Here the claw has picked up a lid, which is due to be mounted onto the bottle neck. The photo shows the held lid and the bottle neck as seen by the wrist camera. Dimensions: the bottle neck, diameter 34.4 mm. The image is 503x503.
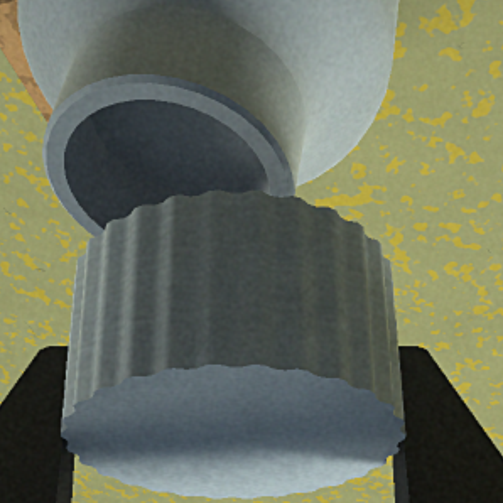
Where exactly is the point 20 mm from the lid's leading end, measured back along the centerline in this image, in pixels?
(233, 435)
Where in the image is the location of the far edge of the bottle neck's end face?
(153, 263)
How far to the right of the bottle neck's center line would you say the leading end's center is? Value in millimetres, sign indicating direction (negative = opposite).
11.6
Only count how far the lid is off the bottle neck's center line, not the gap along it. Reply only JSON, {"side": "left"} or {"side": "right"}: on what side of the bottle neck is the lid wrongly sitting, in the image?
{"side": "right"}
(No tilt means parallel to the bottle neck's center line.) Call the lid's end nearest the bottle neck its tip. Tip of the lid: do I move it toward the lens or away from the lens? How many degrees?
Away from the lens, 5°
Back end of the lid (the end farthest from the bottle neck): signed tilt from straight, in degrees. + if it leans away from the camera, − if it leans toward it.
5°
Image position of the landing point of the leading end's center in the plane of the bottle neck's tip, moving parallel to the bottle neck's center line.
(250, 207)
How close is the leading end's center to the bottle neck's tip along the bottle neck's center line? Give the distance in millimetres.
14.7 mm
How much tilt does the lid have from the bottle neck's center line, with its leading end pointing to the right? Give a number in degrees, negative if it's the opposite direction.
-10
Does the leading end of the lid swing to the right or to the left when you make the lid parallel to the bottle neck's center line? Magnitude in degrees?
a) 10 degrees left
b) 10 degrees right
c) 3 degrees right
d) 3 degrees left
b
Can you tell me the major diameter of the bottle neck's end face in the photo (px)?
249 px
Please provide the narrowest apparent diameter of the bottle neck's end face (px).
176 px
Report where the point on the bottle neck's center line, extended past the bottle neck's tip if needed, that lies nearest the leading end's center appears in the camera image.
(144, 269)
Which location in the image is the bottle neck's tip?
(166, 186)
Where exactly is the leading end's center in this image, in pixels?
(233, 291)
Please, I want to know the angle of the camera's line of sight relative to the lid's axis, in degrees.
58 degrees
